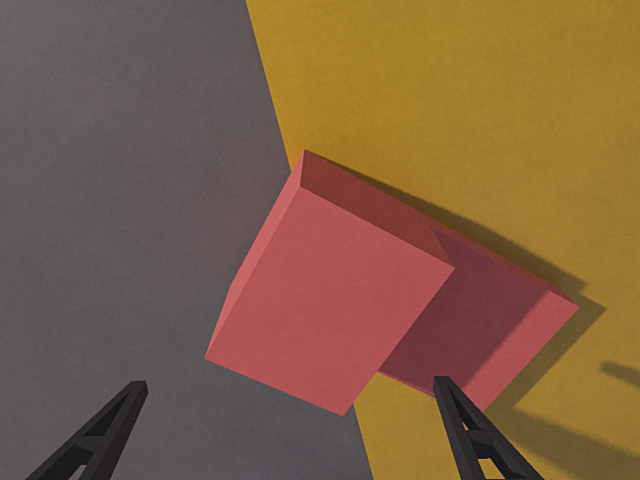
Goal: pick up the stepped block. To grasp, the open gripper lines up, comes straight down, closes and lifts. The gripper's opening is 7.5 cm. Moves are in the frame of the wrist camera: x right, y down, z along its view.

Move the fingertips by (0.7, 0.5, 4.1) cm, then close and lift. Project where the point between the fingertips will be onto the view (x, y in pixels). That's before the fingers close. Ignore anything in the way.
(318, 360)

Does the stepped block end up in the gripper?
No

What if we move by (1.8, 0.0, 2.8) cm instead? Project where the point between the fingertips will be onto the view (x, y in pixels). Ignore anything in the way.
(350, 356)

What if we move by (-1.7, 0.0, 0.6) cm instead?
(229, 377)
